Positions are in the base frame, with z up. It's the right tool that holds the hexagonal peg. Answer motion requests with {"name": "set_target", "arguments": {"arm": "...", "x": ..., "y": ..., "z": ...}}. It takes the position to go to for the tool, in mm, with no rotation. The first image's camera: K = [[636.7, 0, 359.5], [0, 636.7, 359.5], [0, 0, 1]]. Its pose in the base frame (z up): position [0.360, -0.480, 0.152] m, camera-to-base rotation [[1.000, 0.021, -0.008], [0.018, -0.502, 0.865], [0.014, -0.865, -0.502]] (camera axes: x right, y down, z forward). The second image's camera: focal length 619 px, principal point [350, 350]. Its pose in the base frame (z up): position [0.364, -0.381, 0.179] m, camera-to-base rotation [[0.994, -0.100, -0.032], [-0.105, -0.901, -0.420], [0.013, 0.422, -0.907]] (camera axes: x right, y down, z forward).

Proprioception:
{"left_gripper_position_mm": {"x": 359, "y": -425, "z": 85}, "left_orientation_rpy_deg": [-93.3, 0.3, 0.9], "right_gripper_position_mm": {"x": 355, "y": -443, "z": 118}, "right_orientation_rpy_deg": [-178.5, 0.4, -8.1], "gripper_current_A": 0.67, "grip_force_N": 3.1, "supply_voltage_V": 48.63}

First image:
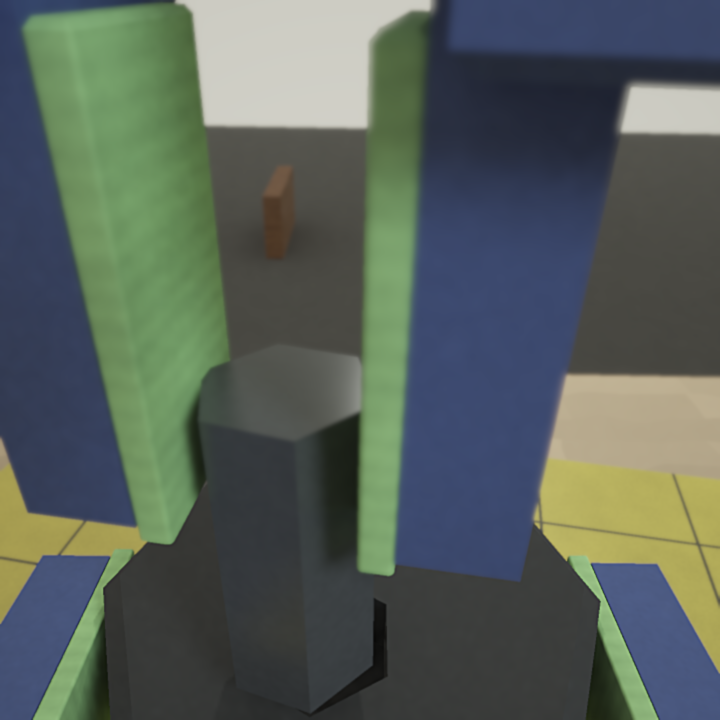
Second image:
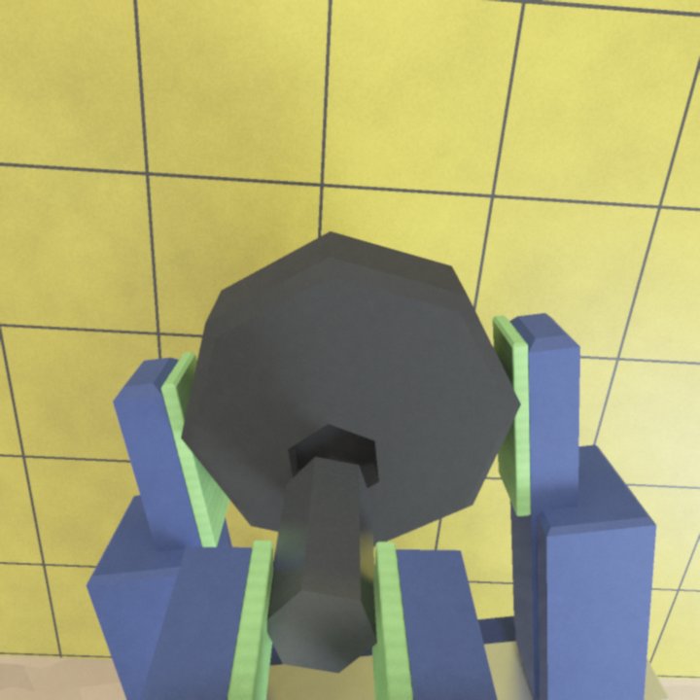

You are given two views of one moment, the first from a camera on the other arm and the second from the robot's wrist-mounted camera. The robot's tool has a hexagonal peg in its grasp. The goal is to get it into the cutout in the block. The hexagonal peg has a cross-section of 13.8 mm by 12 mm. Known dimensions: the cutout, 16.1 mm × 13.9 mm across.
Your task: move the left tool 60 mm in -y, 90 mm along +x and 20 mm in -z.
{"name": "set_target", "arguments": {"arm": "left", "x": 449, "y": -485, "z": 65}}

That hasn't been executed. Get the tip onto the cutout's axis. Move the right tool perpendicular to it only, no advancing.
{"name": "set_target", "arguments": {"arm": "right", "x": 356, "y": -440, "z": 118}}
